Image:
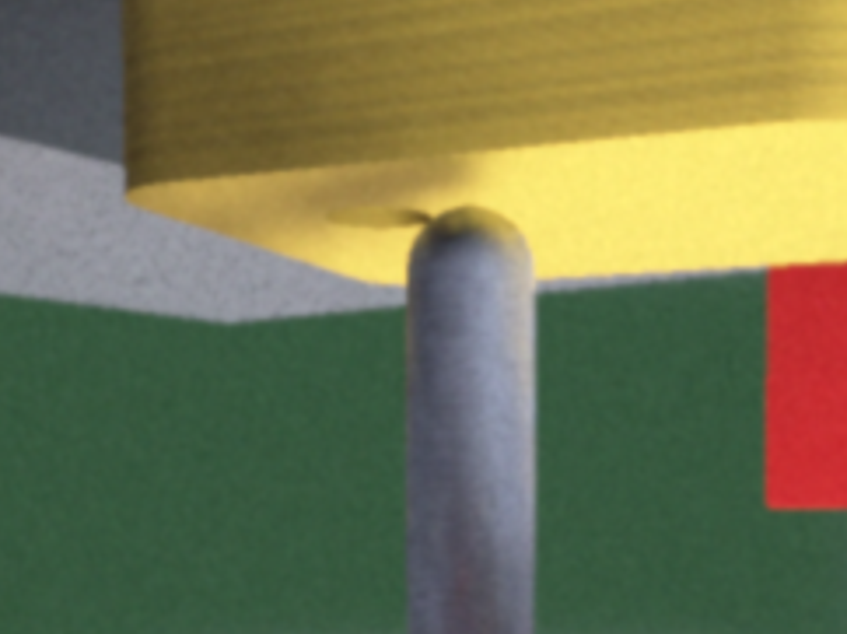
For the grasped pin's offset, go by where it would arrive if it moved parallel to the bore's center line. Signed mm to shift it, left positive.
10 mm
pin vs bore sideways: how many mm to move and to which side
10 mm, left
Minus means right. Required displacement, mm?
10 mm
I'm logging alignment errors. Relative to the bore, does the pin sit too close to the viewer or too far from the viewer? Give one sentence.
It sits too close to the viewer.
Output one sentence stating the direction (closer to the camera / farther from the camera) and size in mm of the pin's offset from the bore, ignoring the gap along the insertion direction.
The pin is 27 mm closer to the camera.
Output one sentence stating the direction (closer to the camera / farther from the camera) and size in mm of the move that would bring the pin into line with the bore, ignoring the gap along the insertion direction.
Move it 27 mm farther from the camera.
